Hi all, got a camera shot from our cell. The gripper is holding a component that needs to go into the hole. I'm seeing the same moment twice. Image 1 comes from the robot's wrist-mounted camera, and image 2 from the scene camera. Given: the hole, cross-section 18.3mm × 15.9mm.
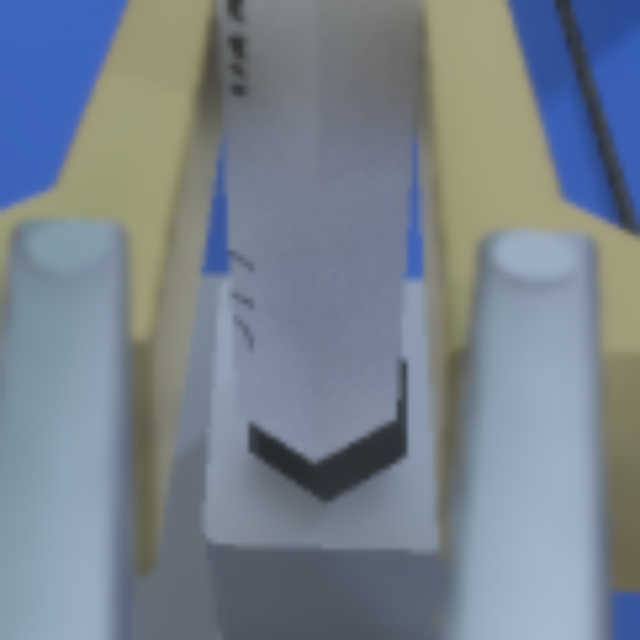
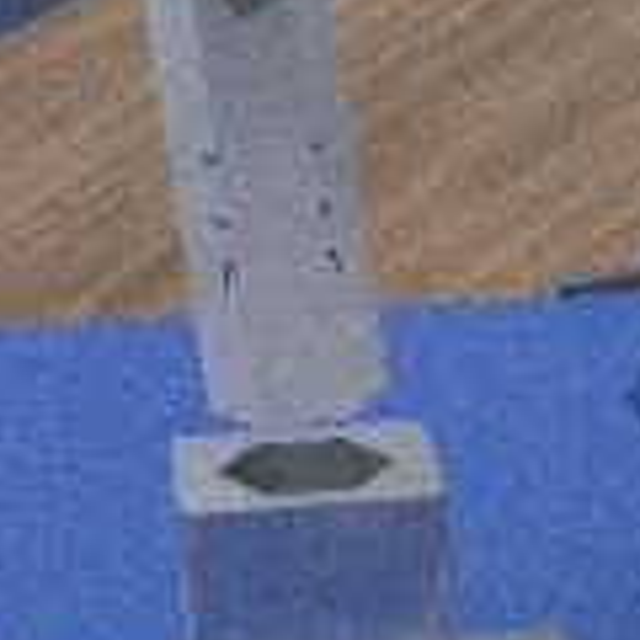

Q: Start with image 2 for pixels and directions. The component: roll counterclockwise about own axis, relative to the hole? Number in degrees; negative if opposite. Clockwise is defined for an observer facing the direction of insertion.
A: 0

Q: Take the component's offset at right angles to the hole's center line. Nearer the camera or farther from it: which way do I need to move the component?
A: Farther from it.

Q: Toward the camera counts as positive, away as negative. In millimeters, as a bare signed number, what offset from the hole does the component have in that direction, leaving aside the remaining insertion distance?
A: 1

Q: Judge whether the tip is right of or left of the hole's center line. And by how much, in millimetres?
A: 0 mm

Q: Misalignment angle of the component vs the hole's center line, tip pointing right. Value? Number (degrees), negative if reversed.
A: +4
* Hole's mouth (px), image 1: [328, 405]
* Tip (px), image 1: [317, 369]
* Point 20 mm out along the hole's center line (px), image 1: [327, 310]
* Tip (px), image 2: [299, 399]
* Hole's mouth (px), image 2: [305, 466]
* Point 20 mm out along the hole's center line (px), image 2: [291, 276]
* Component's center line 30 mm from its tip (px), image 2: [254, 108]
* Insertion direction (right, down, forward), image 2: [-0.01, 0.90, 0.44]
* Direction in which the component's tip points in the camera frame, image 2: [0.06, 0.89, 0.45]
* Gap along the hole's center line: 7 mm
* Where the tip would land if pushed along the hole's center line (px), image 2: [304, 469]
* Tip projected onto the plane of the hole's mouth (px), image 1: [318, 403]
